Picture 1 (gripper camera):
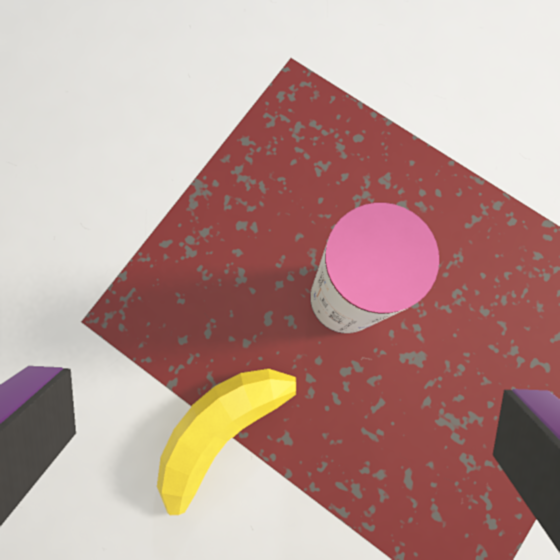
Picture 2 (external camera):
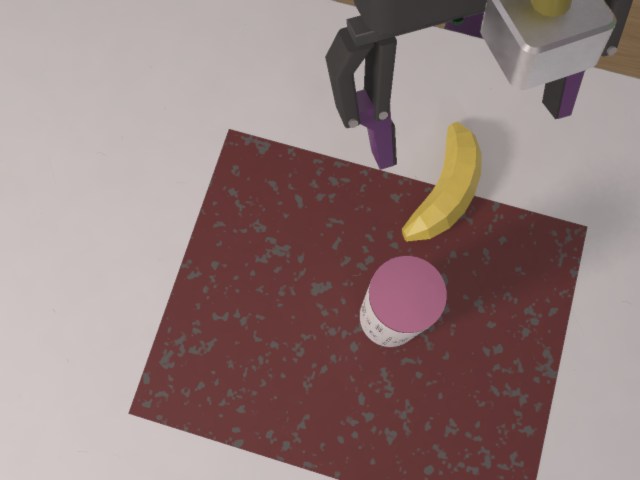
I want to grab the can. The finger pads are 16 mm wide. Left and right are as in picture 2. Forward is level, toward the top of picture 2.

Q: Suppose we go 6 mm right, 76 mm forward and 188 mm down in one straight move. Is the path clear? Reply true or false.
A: true
